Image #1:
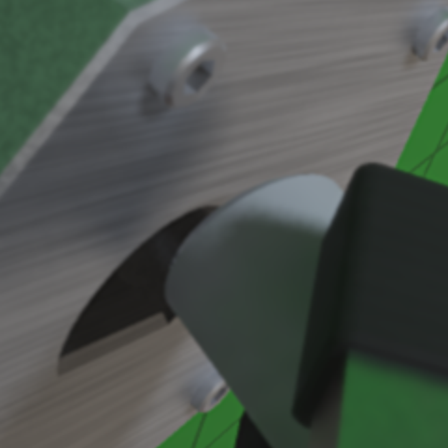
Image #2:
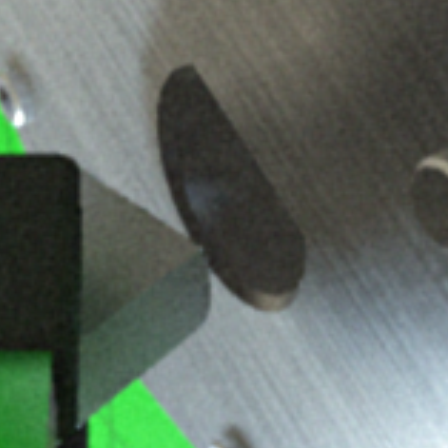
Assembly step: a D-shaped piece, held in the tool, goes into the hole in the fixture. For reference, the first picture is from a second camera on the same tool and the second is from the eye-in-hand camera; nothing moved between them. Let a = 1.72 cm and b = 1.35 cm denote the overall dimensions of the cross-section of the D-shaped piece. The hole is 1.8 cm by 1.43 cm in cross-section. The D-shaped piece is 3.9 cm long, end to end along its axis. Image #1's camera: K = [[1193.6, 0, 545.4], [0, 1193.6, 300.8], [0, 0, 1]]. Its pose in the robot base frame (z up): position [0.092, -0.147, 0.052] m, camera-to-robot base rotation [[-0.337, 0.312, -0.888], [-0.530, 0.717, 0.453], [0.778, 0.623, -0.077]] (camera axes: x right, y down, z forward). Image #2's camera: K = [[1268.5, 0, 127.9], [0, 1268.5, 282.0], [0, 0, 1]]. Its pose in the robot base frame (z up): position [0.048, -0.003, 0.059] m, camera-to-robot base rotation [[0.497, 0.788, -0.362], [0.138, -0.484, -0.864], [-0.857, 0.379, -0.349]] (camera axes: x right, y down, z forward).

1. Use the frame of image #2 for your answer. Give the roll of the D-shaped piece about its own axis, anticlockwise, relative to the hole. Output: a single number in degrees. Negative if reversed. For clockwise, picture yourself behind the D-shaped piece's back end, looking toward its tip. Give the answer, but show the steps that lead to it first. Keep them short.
Across its tip, its midline runs from (73, 196) to (209, 289)
Matched to the hole, that would run from (77, 177) to (203, 308)
So it's rolled about 19° anticlockwise
Answer: 19
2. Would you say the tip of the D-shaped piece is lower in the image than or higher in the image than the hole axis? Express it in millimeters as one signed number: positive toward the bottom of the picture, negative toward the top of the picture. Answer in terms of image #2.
0.9
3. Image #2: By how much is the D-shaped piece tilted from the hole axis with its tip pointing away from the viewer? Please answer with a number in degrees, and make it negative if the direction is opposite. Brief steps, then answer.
If it were straight, the D-shaped piece would be seen about 68° from end-on
It's seen about 58° from end-on
Its back end leans 68 - 58 = 10° toward the viewer, so its tip points away from the viewer
Answer: 10
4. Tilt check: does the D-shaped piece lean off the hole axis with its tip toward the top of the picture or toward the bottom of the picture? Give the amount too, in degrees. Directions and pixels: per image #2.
11 degrees up
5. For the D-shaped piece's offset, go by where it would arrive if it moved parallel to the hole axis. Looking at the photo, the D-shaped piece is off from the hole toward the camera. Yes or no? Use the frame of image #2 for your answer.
No
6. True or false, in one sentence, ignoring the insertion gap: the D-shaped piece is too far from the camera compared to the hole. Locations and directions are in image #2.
True, it is too far from the camera.
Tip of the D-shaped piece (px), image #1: (249, 238)
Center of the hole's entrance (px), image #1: (147, 296)
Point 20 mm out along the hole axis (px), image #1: (324, 442)
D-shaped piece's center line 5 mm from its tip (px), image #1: (283, 281)
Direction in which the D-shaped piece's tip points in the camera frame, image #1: [-0.62, -0.74, 0.26]
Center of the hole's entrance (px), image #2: (226, 191)
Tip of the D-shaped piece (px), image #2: (139, 241)
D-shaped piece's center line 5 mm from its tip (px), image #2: (96, 273)
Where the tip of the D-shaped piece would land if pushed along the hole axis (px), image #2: (183, 222)
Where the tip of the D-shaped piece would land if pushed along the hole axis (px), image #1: (211, 207)
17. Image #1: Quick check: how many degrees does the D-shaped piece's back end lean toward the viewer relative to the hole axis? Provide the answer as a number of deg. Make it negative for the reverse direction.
9
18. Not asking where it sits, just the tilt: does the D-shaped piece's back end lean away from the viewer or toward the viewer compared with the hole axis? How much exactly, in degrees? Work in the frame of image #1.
9 degrees toward
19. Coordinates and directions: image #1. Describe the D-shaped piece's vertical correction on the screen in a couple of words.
Move it down
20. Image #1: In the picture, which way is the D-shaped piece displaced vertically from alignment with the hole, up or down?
Up
